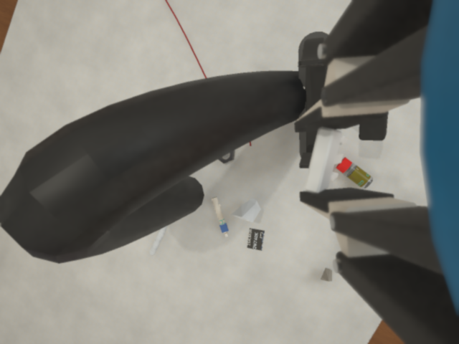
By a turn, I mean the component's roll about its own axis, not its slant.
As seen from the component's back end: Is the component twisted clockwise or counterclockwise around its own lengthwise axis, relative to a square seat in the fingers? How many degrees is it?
18 deg clockwise

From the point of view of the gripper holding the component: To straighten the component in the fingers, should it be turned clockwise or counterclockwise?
counterclockwise

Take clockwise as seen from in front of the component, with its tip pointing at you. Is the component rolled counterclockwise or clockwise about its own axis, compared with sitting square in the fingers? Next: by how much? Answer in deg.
18 deg counterclockwise

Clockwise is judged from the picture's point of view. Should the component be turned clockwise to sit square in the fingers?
no
